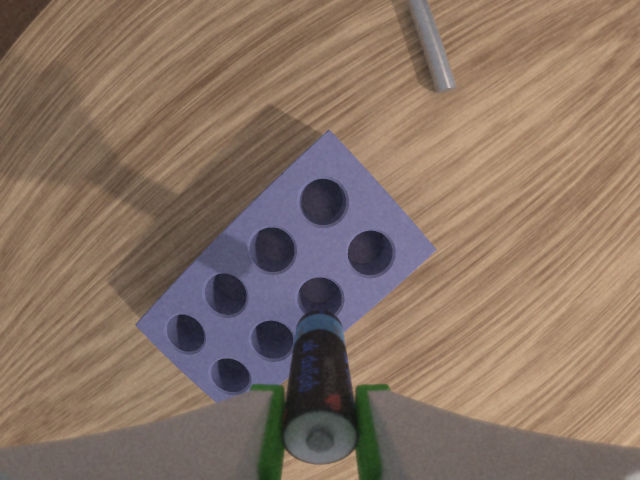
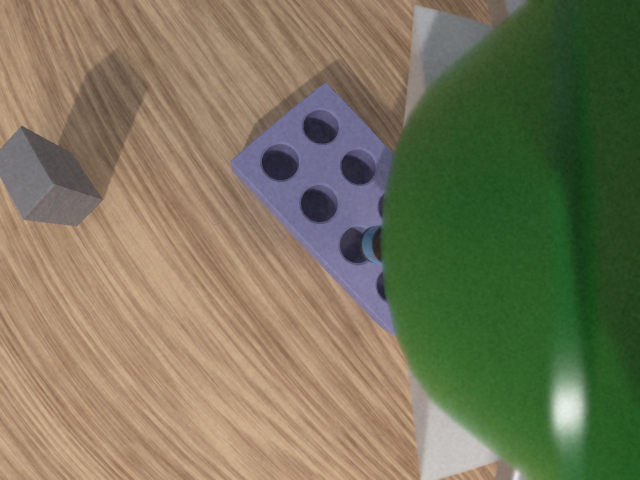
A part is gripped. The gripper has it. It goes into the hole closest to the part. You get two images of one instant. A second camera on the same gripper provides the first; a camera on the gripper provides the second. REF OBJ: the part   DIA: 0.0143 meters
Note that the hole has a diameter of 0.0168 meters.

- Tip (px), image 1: (319, 331)
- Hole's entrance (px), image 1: (319, 299)
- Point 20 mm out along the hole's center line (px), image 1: (319, 319)
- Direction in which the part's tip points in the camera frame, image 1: [0.00, -0.16, 0.99]
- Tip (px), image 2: (376, 244)
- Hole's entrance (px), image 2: (358, 244)
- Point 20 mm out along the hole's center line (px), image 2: (372, 244)
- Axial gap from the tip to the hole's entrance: 27.4 mm
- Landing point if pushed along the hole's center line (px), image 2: (356, 244)
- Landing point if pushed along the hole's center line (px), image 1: (319, 301)
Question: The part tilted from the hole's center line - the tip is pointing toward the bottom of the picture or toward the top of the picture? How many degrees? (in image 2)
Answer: 0°
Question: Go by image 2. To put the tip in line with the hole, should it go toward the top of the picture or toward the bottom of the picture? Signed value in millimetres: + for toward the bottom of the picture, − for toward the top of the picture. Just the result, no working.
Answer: 0.0
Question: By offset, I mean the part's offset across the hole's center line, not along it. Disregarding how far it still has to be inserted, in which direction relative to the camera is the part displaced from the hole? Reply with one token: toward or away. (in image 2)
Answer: toward
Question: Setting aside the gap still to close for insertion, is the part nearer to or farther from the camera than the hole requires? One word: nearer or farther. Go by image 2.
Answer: nearer
